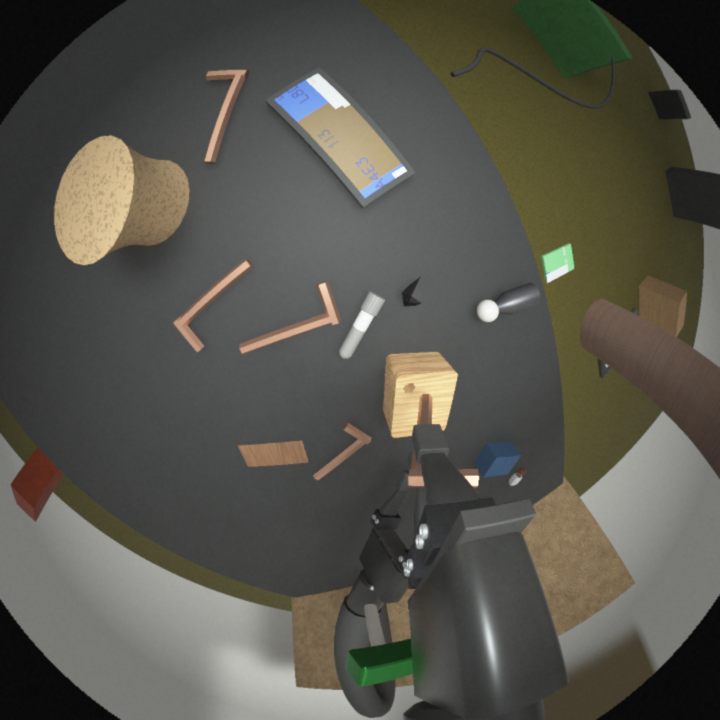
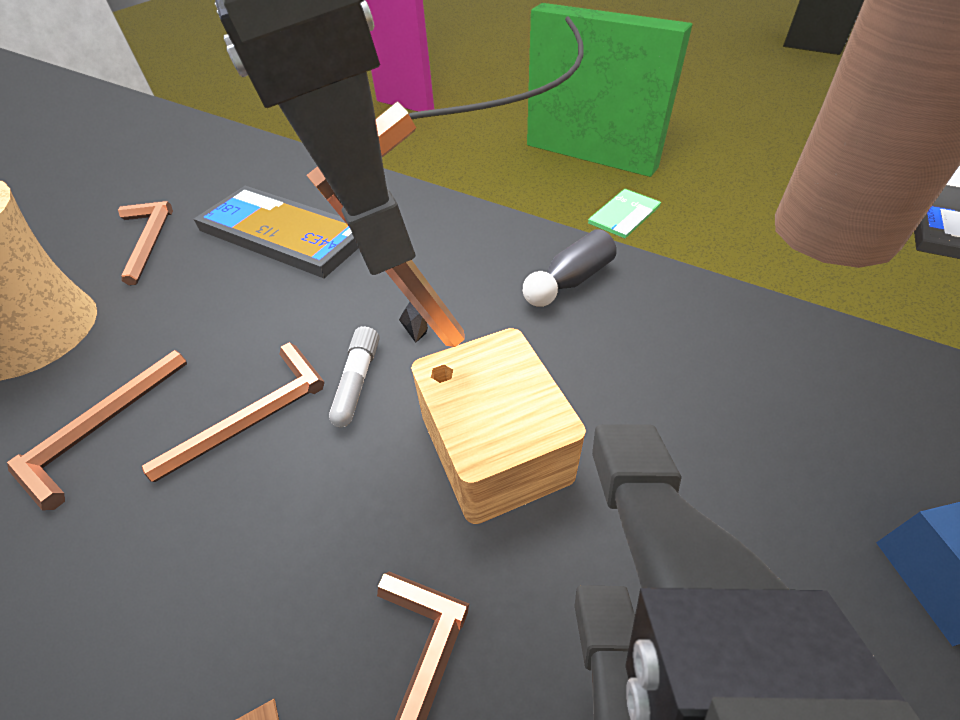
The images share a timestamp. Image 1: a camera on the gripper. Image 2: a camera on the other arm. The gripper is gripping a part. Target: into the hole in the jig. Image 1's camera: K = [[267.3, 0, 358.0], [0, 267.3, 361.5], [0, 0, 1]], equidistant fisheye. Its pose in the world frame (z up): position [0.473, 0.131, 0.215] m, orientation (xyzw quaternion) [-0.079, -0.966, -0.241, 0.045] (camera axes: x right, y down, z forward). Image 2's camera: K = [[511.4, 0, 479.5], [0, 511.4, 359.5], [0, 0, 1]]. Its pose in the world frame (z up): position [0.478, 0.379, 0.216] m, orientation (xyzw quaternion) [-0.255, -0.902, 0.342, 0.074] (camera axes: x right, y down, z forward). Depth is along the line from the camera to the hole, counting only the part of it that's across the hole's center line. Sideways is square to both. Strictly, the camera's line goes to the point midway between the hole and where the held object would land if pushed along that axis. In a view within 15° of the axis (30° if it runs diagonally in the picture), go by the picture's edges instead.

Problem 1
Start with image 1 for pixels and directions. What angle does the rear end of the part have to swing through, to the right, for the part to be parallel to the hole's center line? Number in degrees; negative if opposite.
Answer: 16

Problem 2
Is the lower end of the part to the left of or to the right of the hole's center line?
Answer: Right

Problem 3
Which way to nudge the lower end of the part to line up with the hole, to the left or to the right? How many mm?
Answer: 7.5 mm left

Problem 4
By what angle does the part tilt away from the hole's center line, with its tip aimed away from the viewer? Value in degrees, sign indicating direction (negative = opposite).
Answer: 16

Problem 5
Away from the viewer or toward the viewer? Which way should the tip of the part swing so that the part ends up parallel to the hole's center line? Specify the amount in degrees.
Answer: 16° toward

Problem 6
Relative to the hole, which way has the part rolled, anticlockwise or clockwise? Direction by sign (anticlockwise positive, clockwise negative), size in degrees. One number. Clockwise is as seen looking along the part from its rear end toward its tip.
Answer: 9

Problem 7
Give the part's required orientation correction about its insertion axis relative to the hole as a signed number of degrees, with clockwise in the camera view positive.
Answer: 9°
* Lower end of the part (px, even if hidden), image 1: (426, 397)
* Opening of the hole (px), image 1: (409, 387)
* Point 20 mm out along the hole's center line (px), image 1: (417, 402)
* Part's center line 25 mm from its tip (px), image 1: (424, 416)
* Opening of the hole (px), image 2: (442, 373)
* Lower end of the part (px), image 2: (455, 338)
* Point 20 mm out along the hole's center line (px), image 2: (437, 341)
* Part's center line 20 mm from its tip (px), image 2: (431, 308)
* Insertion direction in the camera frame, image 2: [0.04, 0.65, 0.76]
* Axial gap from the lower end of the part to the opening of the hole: 16.7 mm
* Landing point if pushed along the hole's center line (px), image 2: (458, 365)
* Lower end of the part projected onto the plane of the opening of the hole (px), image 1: (419, 385)
